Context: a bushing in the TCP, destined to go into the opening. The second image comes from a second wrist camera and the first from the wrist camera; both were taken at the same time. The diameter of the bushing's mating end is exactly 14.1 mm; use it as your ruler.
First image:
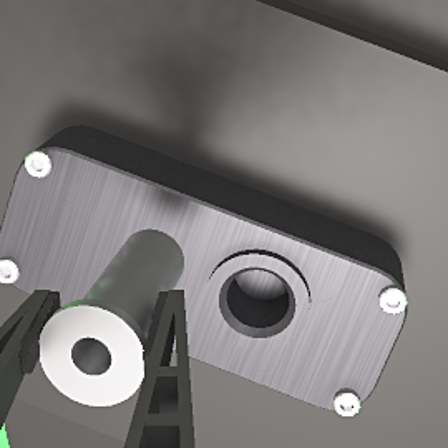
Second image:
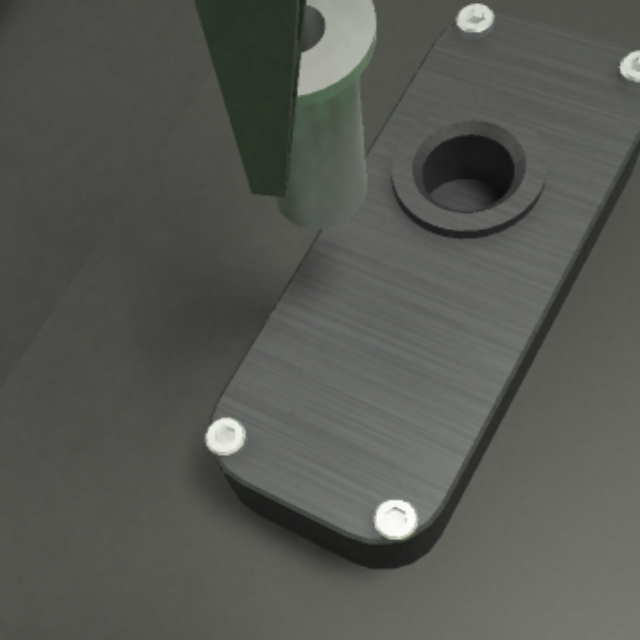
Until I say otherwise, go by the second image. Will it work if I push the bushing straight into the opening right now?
Not yet. Swing the bushing's tail end 3° away from the viewer, pivoting on its tip. Move the bushing 0.0237 m to the right and 0.0169 m away from the viewer. Then push it straight in.
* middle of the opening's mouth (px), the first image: [257, 303]
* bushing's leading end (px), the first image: [152, 259]
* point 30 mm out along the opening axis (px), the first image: [237, 388]
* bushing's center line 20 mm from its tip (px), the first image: [118, 314]
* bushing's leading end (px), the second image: [320, 188]
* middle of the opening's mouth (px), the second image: [468, 166]
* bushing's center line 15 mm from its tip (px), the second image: [310, 123]
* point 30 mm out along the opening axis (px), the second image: [481, 28]
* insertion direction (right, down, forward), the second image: [0.17, 0.32, 0.93]
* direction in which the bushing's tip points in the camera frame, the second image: [0.17, 0.28, 0.94]
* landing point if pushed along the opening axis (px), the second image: [330, 258]
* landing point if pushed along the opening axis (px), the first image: [175, 219]
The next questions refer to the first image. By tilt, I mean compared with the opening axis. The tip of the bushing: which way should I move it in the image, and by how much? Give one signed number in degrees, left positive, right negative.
2°
